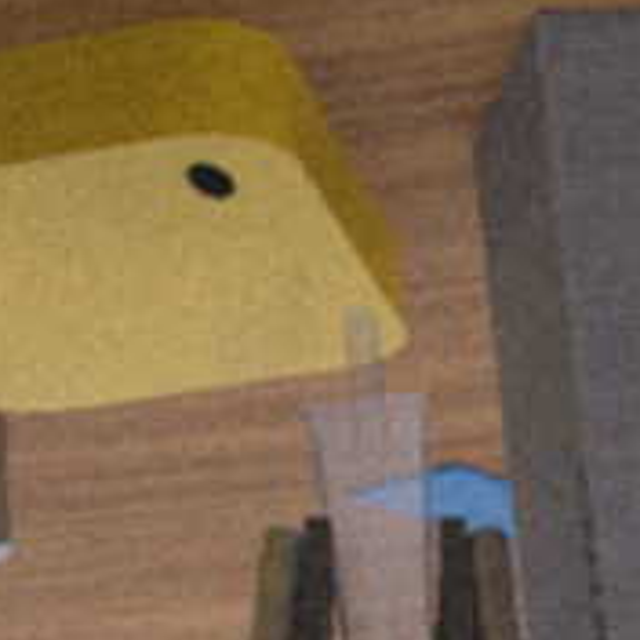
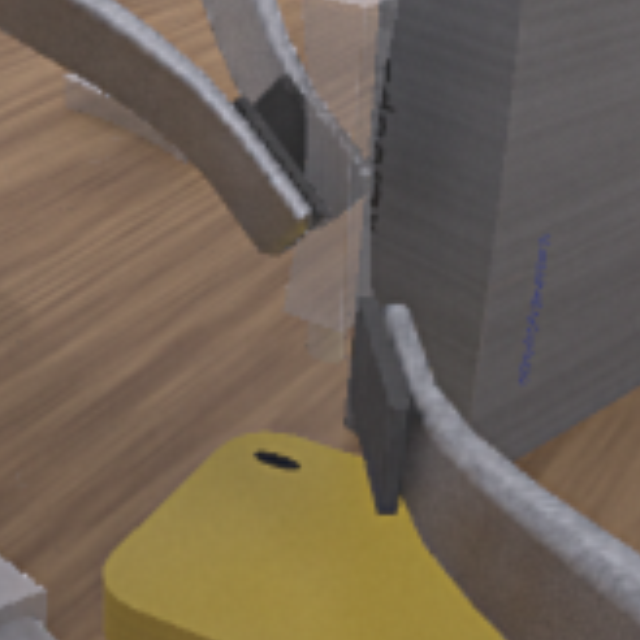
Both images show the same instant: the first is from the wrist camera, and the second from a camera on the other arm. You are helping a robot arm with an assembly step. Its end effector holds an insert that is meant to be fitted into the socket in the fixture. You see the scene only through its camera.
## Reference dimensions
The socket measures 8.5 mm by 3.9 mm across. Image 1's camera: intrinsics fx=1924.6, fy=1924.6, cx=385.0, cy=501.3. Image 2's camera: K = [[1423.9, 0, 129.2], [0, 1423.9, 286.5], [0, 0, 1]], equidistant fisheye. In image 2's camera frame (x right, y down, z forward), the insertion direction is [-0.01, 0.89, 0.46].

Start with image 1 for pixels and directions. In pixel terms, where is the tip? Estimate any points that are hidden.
[360, 319]

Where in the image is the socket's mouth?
[211, 181]

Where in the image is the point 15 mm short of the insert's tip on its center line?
[375, 484]

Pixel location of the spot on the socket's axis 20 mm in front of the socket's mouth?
[226, 394]

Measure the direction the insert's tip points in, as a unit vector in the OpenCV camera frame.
[-0.09, -0.97, 0.25]

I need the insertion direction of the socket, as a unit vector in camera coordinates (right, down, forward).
[-0.09, -0.97, 0.25]

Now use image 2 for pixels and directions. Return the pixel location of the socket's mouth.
[277, 460]

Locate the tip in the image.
[324, 357]

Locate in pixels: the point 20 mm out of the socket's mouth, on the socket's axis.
[284, 356]

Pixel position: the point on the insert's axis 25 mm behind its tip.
[335, 220]

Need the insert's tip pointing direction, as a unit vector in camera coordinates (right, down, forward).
[-0.01, 0.89, 0.46]

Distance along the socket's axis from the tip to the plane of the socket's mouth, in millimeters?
14.5 mm

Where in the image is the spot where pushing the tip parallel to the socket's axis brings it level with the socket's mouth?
[317, 429]

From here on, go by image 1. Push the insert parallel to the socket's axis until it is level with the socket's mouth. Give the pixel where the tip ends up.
[346, 166]

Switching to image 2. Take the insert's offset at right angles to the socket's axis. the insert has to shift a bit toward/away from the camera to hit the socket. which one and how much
toward, 10.3 mm

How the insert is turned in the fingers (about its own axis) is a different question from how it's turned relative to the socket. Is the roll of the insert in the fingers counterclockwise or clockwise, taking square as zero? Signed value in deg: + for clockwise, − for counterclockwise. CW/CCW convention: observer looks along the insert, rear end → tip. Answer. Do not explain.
-5

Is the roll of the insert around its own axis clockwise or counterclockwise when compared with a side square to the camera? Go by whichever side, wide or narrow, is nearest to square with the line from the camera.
Clockwise

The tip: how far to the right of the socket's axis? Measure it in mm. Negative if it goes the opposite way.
6.4

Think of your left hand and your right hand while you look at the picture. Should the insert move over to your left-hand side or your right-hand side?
It should move over to the left-hand side.
